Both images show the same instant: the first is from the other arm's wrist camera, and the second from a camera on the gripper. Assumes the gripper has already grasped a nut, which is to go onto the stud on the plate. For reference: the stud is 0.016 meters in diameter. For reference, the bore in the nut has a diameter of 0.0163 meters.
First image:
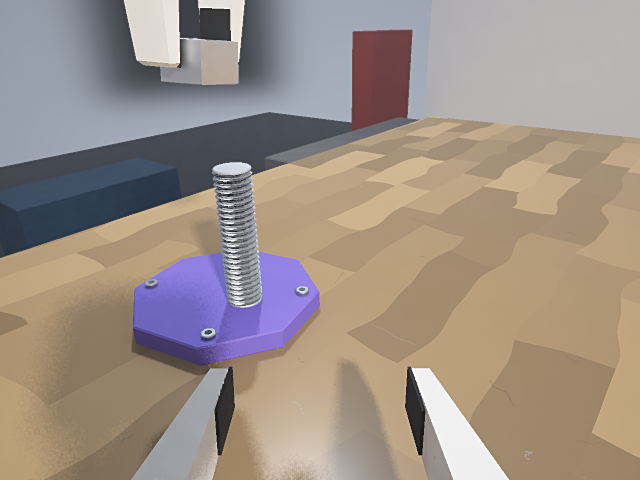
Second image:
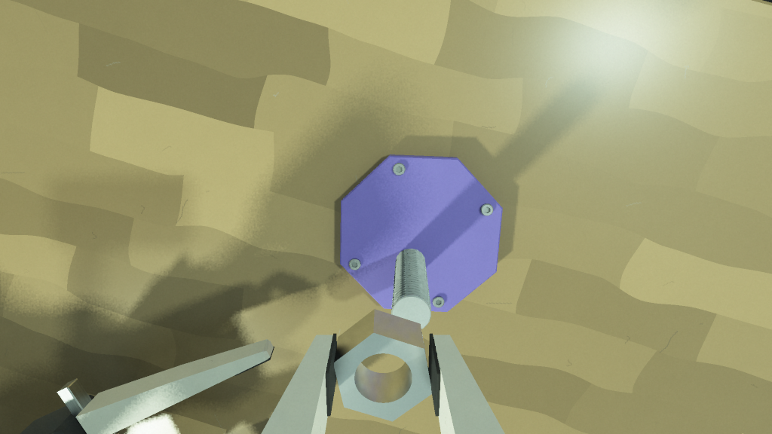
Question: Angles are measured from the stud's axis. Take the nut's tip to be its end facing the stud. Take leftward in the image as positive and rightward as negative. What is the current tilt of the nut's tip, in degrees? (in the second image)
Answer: 3°
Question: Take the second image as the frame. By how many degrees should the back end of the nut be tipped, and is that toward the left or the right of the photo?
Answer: 3°, toward the left.
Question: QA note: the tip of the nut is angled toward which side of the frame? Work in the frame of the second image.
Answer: Left
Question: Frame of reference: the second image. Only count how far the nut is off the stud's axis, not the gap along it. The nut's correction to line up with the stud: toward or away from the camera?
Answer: Away
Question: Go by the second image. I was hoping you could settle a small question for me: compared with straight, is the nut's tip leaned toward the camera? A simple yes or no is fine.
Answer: Yes
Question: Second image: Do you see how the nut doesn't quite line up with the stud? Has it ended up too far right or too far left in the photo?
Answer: It's ended up too far left.
